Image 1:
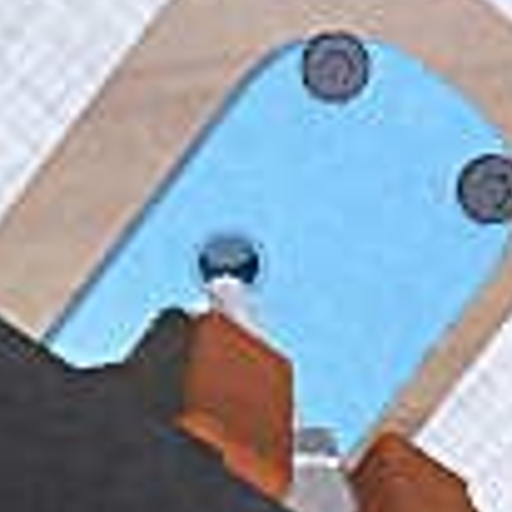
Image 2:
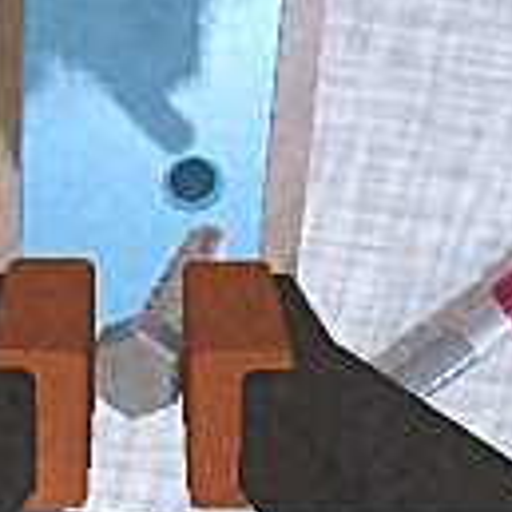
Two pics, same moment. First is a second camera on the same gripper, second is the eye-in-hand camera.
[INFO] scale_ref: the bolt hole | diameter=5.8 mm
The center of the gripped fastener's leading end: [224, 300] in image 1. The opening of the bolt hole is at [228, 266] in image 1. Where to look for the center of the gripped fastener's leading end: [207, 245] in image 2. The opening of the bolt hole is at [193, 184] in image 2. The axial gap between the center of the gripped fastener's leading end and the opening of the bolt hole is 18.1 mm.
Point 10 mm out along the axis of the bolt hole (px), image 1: [229, 279]
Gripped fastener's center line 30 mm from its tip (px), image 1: [286, 466]
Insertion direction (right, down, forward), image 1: [-0.05, -0.12, 0.99]
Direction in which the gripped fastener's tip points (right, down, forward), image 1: [-0.19, -0.38, 0.90]
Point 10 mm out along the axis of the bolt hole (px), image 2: [200, 220]
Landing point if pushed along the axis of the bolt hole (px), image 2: [193, 177]
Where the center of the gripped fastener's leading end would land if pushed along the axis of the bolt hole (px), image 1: [223, 273]
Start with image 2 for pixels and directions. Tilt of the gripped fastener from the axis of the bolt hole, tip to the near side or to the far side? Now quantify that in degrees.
Far side, 11 degrees
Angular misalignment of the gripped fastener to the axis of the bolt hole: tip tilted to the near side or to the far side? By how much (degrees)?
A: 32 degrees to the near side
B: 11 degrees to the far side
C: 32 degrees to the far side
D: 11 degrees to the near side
B
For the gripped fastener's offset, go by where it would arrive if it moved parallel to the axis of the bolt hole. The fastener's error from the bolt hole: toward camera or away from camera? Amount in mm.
Toward camera, 0.9 mm.
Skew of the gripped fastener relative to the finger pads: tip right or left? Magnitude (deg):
Right, 13 degrees
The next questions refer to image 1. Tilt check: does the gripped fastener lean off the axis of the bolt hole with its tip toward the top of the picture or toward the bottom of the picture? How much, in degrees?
Up, 16 degrees
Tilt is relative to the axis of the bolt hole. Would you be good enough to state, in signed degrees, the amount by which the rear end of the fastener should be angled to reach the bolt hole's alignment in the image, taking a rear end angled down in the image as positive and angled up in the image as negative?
-16°
